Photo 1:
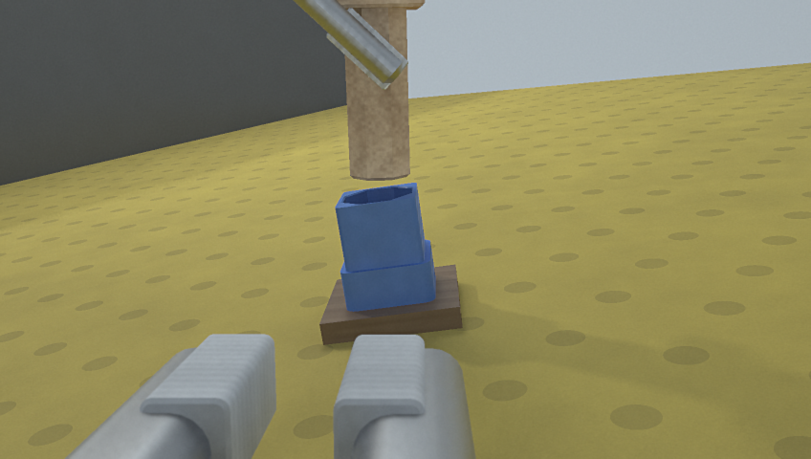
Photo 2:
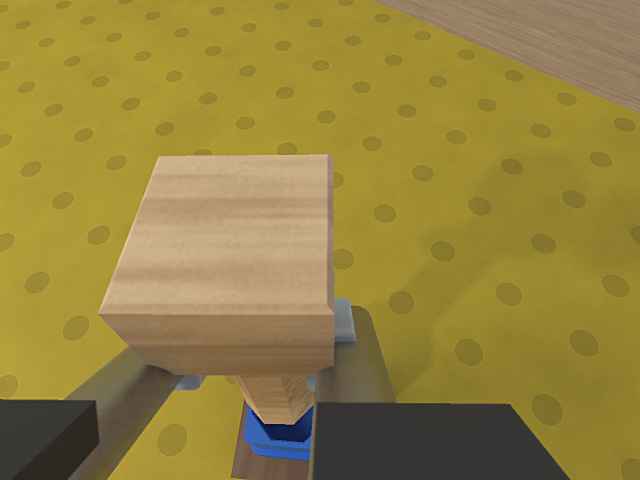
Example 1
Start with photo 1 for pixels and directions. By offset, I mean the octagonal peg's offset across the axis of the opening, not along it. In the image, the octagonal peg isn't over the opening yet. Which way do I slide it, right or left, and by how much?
Left, 2 mm
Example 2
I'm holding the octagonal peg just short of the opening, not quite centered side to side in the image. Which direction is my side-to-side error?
Rightward.
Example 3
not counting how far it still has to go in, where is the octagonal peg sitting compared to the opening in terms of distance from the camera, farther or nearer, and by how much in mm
farther, 3 mm
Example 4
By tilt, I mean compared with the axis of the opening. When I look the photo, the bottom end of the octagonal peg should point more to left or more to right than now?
right
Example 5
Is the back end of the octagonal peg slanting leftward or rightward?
It slants rightward.
